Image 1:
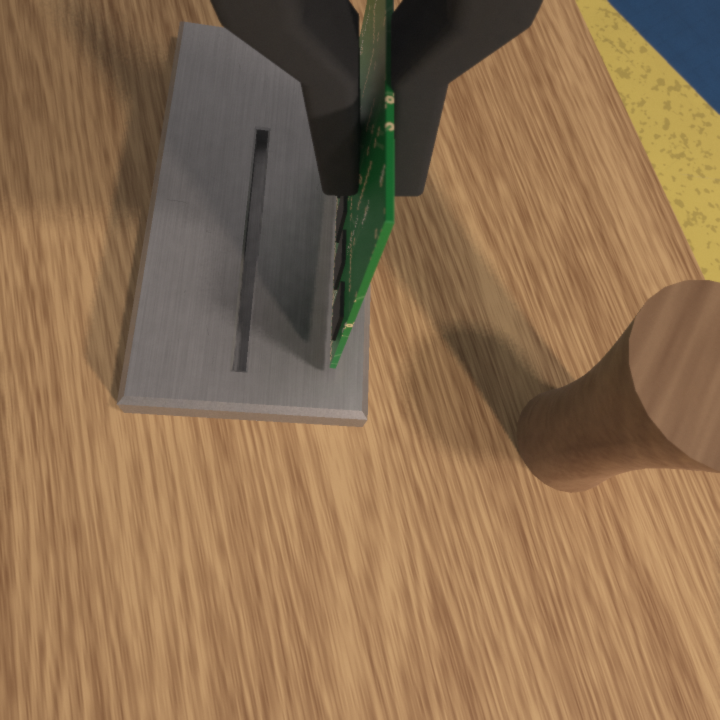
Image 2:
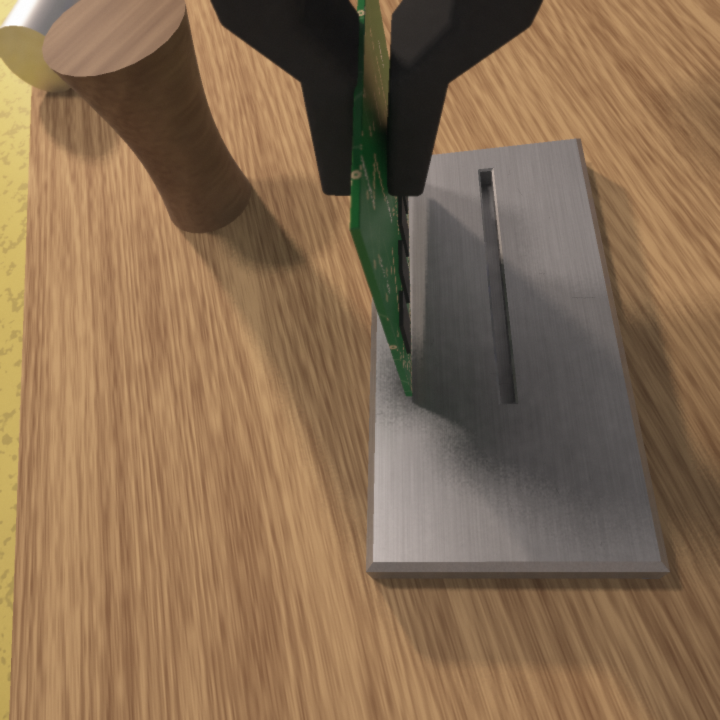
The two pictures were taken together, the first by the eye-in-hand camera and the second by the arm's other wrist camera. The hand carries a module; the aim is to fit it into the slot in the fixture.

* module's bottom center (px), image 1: [337, 243]
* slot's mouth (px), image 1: [251, 240]
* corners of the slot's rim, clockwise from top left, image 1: [256, 127], [268, 129], [245, 370], [232, 369]
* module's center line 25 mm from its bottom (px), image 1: [352, 188]
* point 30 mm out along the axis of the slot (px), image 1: [249, 175]
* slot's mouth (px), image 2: [495, 273]
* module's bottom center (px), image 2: [407, 270]
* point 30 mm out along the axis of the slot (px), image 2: [498, 195]
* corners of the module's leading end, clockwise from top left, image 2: [402, 170], [408, 170], [412, 390], [406, 390]
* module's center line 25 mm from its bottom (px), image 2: [393, 210]
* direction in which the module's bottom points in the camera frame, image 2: [0.20, 0.43, 0.88]
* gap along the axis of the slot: 0.004 m
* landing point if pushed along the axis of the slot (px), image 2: [408, 278]
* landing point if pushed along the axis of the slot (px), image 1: [335, 250]

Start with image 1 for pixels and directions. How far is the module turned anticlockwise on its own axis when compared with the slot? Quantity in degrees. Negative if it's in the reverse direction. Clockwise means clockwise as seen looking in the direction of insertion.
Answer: 0

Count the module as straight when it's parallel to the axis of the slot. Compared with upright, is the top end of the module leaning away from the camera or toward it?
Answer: away

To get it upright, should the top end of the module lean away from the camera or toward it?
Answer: toward

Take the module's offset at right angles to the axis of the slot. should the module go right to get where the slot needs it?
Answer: no

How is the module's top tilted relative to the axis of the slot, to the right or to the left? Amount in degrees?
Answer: 1° right

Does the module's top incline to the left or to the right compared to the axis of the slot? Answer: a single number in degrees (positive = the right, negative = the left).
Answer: 1
